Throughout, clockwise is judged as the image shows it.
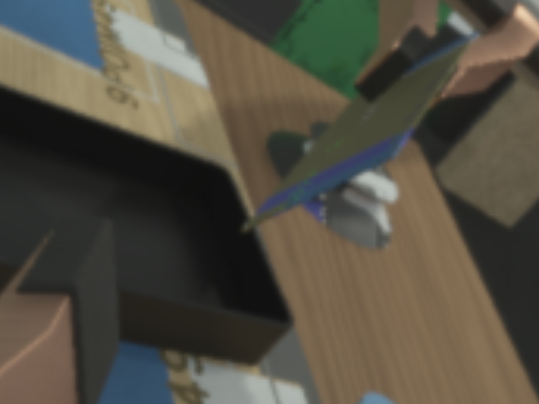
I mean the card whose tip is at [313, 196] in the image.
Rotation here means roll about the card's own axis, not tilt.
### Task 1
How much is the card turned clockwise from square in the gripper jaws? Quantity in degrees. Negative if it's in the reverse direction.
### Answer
11.7
